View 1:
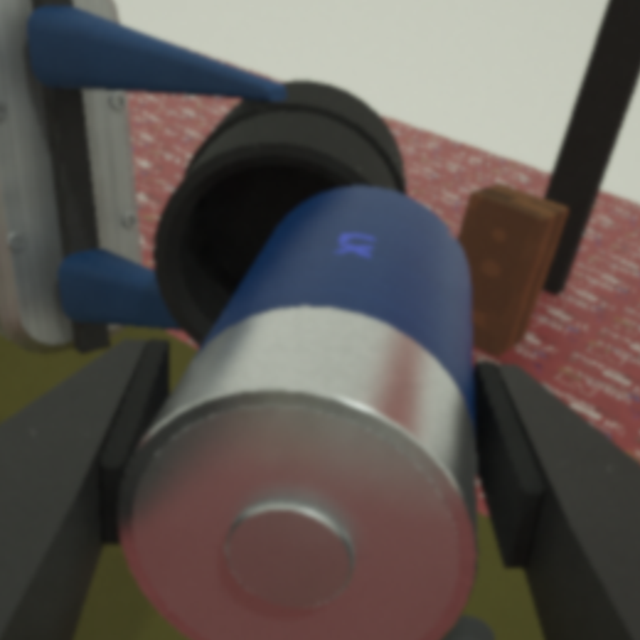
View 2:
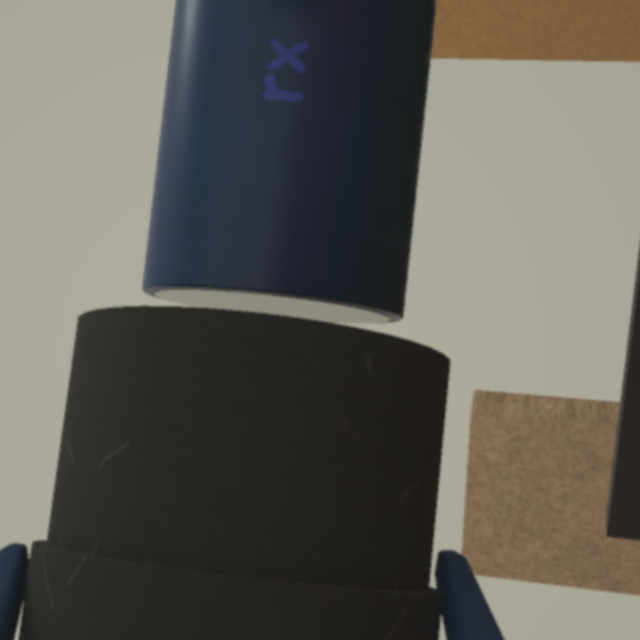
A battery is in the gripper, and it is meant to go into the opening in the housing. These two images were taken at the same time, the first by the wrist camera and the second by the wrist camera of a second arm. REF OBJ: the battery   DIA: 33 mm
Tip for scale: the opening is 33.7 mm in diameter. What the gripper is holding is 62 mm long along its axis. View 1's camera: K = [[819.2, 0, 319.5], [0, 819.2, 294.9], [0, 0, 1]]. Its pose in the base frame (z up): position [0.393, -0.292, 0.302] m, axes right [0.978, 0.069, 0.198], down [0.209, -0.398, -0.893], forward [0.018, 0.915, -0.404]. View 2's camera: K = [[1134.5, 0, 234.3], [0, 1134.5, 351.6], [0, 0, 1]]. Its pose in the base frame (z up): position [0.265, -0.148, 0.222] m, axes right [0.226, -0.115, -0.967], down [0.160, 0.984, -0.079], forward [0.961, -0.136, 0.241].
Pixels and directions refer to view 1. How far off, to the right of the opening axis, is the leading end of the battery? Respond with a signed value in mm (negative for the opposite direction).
14.3
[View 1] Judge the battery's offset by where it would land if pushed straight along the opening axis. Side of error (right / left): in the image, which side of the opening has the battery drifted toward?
Right
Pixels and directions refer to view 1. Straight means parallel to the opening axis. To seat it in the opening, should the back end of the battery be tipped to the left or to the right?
right
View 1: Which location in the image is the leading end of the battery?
(364, 287)
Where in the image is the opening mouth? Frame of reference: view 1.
(277, 267)
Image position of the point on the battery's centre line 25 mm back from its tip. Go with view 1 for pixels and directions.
(343, 361)
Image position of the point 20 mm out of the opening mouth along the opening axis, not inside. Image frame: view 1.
(261, 318)
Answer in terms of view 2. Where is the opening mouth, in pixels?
(262, 344)
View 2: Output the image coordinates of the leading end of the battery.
(271, 307)
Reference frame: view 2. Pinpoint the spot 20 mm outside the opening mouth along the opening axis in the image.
(282, 174)
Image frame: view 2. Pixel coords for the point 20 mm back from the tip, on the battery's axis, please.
(289, 151)
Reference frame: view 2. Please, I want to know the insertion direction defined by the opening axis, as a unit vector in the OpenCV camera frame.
[-0.12, 0.98, -0.14]
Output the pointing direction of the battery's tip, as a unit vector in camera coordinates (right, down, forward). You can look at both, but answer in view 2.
[-0.11, 0.99, -0.05]
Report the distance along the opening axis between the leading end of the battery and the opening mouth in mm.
7.0 mm
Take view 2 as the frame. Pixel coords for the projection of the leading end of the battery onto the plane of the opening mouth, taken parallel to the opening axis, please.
(265, 362)
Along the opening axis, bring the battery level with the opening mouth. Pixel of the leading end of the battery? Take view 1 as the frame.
(364, 270)
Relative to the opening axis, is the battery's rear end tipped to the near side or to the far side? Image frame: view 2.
near side
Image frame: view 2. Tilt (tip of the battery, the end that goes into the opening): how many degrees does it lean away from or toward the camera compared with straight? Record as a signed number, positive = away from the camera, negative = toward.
5°
